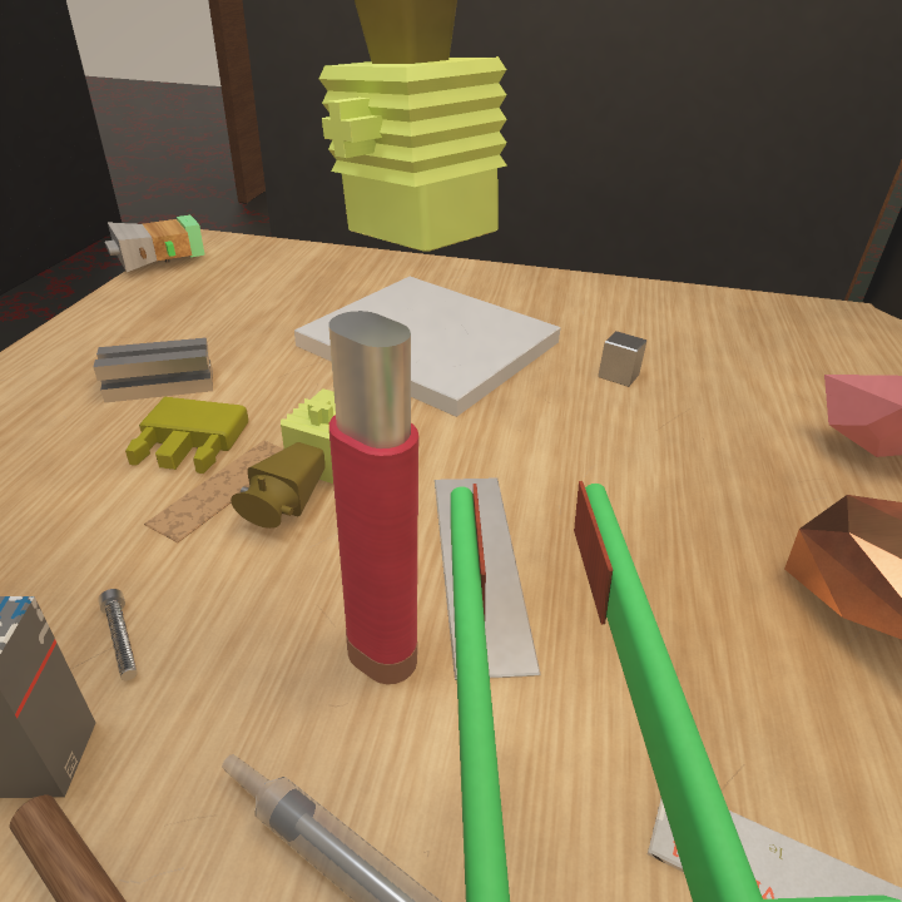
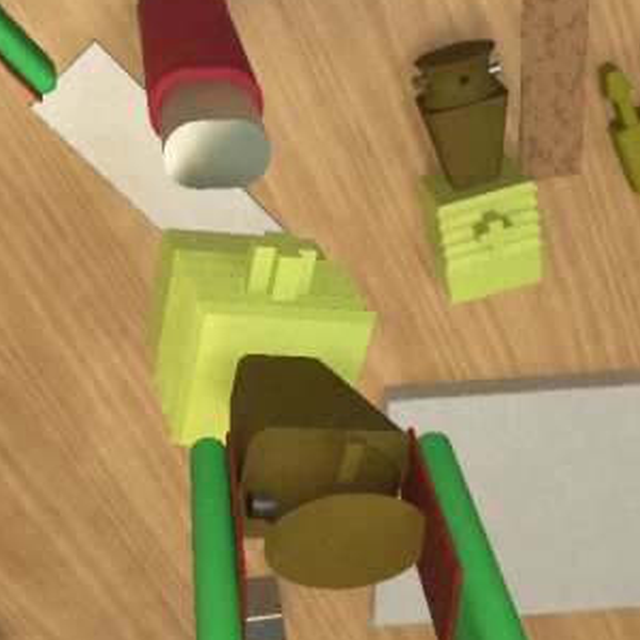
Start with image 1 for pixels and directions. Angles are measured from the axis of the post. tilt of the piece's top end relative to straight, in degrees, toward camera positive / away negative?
-5°
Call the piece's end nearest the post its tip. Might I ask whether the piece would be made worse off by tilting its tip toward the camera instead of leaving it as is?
Yes
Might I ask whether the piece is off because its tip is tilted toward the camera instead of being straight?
Yes
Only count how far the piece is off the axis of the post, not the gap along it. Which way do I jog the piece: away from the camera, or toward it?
toward
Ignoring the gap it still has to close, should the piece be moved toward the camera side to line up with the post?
Yes
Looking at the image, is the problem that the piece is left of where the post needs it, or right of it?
It's right of it.
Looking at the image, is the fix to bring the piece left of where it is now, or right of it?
The fix is to bring it left.
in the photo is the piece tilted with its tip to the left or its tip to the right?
right
